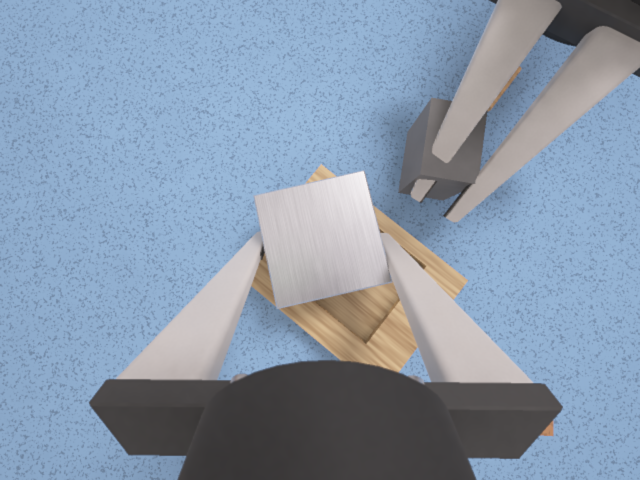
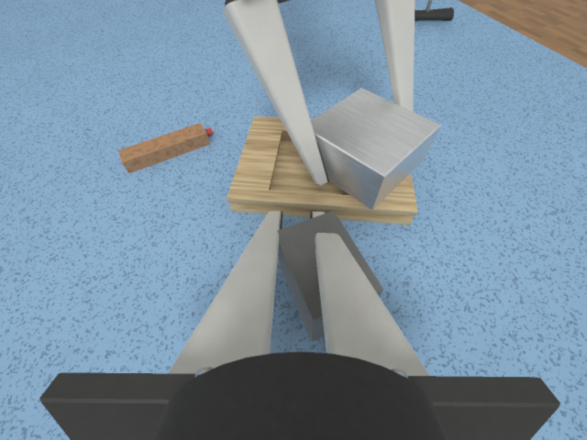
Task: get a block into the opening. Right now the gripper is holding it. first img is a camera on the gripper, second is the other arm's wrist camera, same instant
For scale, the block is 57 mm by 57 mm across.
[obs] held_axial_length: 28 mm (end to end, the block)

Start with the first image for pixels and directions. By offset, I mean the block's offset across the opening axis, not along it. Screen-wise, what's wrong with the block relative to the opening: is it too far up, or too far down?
It's too far up on the screen.
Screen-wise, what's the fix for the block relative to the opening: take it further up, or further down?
Take it further down on the screen.
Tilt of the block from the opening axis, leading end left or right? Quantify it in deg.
1° right
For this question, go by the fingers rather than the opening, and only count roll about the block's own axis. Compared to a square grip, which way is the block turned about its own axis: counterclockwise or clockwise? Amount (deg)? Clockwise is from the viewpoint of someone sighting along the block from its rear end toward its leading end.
13° counterclockwise
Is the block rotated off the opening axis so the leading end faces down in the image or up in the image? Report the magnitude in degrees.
1° down
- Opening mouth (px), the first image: (357,273)
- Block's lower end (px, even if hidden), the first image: (322,242)
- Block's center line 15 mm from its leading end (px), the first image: (321,240)
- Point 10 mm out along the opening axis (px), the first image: (360,274)
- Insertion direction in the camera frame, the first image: [0.00, 0.07, 1.00]
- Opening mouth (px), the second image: (318,160)
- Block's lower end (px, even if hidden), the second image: (361,161)
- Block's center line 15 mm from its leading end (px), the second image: (366,143)
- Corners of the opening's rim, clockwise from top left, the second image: (281,130), (362,134), (364,196), (268,190)
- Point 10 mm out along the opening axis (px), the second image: (319,148)
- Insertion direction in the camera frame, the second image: [0.03, 0.58, 0.82]
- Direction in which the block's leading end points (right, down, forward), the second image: [0.01, 0.57, 0.82]
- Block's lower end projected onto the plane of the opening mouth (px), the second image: (361,163)
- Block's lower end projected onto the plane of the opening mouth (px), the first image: (321,242)
